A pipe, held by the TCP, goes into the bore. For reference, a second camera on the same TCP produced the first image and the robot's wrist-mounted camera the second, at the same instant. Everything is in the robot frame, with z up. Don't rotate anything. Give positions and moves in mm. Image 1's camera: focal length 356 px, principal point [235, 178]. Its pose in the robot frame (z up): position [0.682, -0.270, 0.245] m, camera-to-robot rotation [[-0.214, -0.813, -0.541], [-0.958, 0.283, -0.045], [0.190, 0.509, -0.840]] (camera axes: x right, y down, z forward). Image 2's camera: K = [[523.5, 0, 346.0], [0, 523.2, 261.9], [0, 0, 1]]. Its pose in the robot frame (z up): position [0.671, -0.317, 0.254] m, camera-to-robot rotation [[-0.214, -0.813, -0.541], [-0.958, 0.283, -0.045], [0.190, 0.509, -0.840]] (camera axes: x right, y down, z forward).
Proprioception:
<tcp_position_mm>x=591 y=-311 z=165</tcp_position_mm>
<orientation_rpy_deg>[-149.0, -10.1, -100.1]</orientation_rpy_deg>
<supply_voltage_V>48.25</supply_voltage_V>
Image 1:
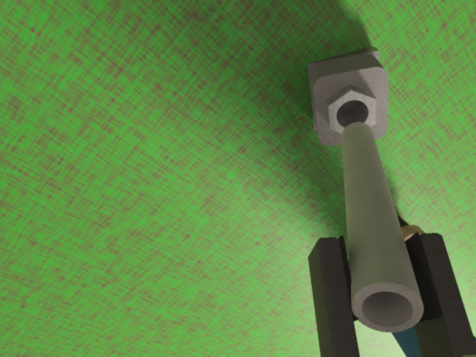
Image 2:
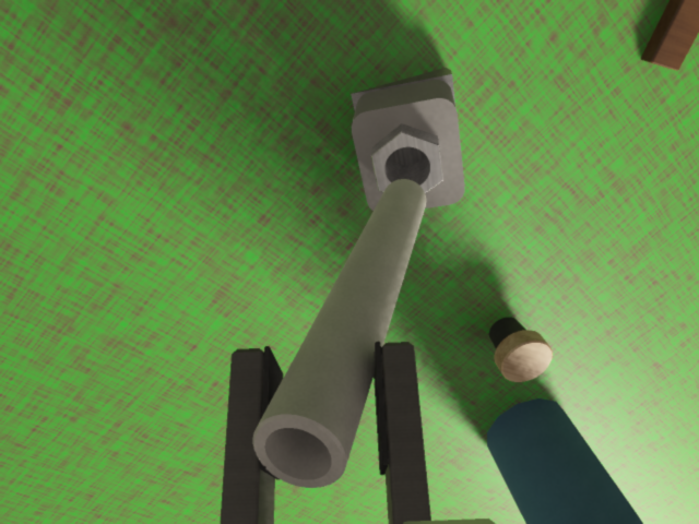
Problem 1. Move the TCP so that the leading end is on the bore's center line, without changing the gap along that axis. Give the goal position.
x=593 y=-313 z=165

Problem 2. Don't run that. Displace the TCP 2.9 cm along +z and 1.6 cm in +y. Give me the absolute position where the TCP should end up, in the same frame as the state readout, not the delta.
x=591 y=-295 z=194
